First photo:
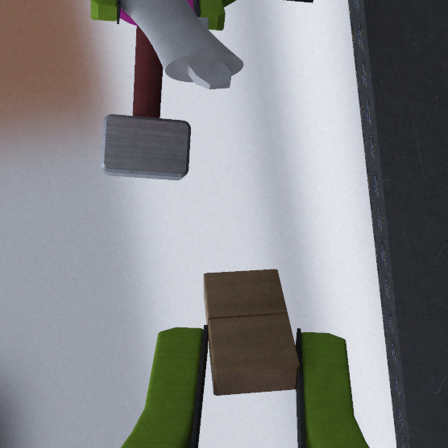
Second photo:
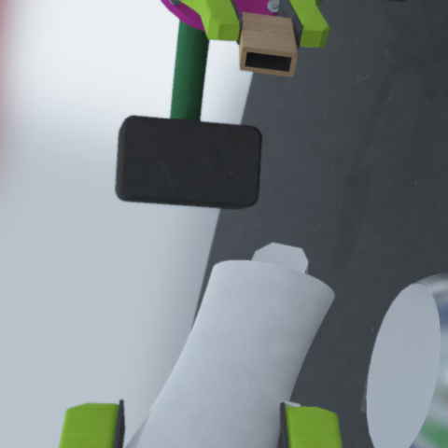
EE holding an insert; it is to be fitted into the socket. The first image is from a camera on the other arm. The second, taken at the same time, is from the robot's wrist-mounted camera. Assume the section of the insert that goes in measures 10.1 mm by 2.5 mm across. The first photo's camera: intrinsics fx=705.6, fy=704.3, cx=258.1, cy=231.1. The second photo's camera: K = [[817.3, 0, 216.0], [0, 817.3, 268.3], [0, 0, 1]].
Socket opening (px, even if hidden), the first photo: [240, 283]
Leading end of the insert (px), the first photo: [219, 86]
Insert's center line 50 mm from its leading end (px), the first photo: [160, 10]
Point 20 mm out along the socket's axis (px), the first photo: [230, 221]
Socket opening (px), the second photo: [268, 61]
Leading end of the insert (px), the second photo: [287, 248]
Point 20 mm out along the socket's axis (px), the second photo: [271, 97]
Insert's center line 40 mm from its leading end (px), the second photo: [224, 398]
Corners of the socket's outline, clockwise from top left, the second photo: [246, 51], [292, 57], [289, 71], [244, 66]
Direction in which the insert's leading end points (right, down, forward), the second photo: [0.31, -0.60, 0.74]
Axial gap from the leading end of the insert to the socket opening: 69.7 mm
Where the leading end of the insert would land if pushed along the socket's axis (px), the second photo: [271, 88]
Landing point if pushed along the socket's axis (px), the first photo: [252, 254]
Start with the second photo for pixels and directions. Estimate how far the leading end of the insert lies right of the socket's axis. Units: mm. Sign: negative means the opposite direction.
0.3
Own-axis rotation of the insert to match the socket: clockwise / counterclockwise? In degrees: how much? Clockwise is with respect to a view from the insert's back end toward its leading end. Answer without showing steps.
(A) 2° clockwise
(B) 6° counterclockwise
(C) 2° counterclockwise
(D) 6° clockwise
D
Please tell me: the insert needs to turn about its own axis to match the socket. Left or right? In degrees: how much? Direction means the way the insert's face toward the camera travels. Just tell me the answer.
Right, 6°
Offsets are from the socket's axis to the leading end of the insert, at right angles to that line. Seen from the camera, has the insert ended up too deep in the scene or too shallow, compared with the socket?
Too deep
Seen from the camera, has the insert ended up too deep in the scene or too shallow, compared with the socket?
Too deep
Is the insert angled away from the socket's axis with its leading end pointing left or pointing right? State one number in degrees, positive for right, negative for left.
17
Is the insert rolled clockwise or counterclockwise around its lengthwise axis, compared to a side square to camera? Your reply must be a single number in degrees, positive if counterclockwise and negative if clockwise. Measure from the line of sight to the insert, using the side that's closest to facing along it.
13
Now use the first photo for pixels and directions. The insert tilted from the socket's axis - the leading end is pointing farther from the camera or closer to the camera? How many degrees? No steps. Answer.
Farther, 6°
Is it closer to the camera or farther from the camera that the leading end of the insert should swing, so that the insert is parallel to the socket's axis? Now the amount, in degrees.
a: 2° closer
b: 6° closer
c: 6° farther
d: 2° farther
b
